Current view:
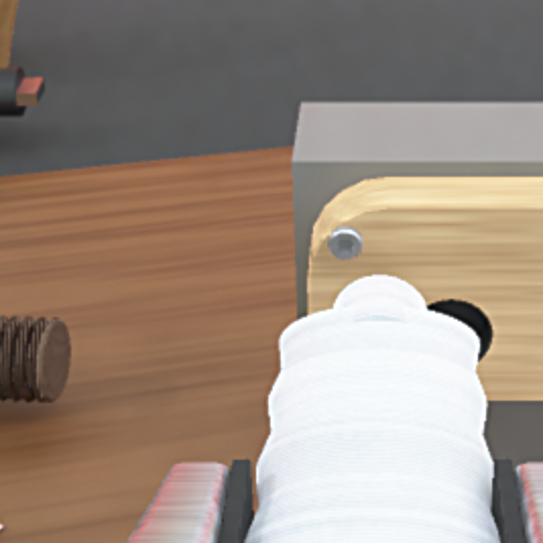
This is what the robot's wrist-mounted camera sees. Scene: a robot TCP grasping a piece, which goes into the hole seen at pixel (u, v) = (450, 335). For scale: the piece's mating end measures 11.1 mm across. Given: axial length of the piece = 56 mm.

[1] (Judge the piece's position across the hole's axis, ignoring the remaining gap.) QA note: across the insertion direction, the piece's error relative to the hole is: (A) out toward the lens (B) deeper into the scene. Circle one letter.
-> A

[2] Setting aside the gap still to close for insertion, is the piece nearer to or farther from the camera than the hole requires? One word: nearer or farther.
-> nearer

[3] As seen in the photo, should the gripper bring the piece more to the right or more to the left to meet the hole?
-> It should bring it more to the right.

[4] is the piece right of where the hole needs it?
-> no

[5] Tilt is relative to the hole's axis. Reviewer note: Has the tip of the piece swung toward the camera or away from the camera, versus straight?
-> The tip has swung 2° away from the camera.
